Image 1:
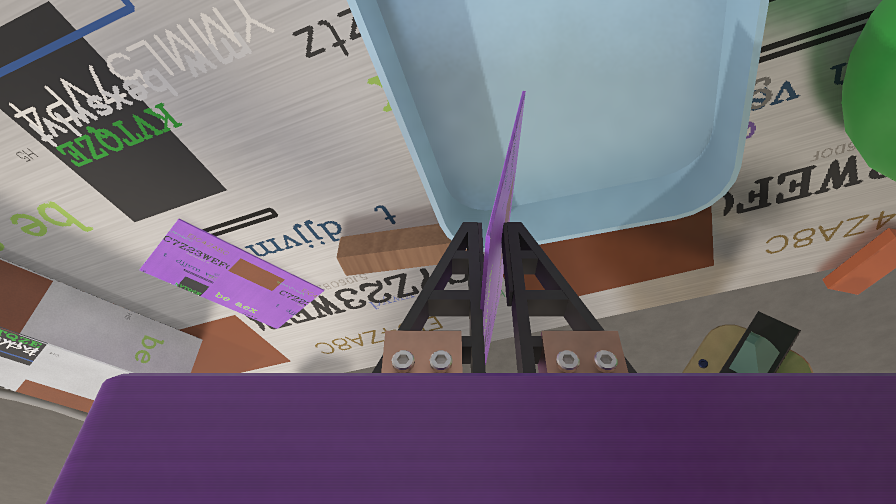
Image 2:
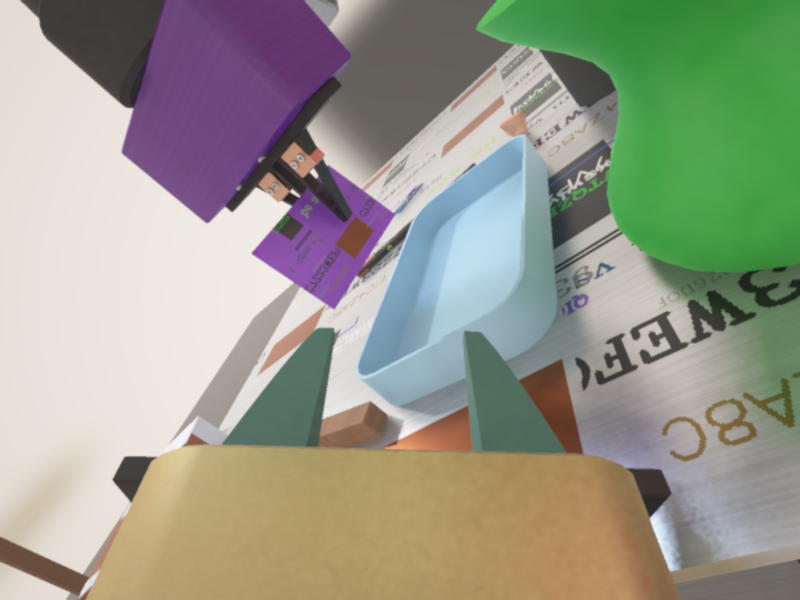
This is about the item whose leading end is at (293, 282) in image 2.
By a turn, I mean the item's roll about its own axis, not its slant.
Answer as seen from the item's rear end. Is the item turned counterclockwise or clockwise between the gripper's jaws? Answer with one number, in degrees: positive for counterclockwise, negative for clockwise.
-13
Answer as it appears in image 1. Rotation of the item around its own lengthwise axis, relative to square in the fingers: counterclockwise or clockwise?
clockwise
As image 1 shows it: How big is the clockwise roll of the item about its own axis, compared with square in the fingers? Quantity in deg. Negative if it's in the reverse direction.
+13
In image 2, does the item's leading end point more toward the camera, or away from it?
toward
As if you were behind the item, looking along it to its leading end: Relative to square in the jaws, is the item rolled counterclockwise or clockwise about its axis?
clockwise
